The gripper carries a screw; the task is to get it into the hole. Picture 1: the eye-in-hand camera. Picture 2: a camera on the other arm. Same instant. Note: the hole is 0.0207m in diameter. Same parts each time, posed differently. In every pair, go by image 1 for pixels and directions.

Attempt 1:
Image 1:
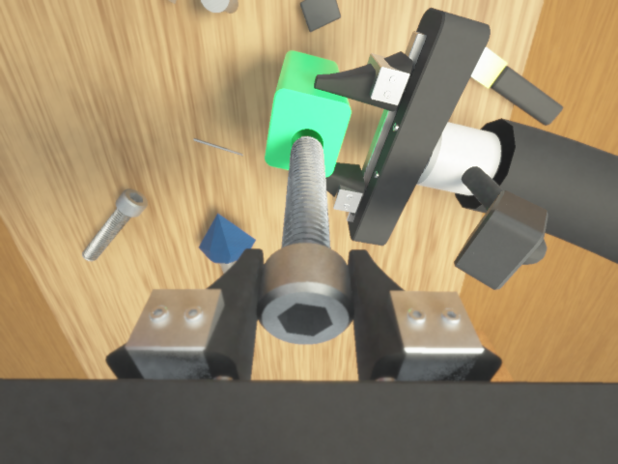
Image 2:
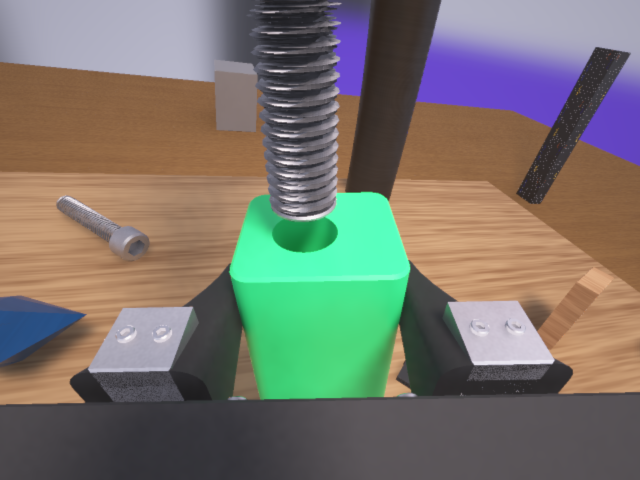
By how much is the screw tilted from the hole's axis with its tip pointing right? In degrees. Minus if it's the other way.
0

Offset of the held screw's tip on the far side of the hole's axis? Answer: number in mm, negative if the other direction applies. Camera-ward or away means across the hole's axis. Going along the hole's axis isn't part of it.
0.0

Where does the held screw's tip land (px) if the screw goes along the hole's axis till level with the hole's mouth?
(307, 144)

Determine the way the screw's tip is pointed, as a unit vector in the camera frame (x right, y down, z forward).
[0.00, -0.63, 0.78]

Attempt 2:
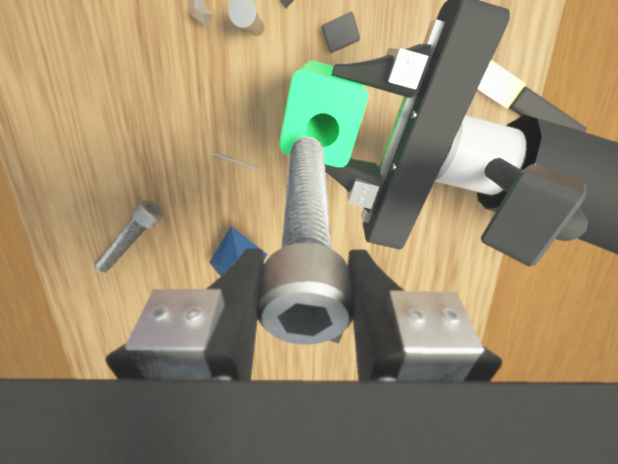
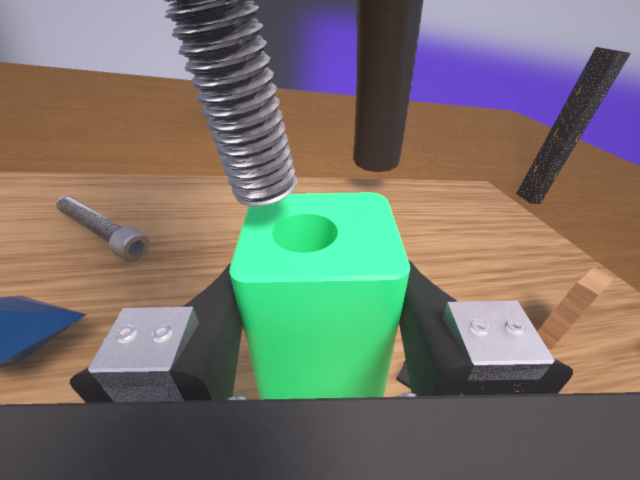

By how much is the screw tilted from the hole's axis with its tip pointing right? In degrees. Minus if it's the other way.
-4

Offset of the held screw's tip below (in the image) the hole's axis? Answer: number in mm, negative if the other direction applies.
9.8

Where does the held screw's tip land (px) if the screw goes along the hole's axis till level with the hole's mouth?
(308, 146)

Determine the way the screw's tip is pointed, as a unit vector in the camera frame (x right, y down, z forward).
[0.00, -0.63, 0.78]
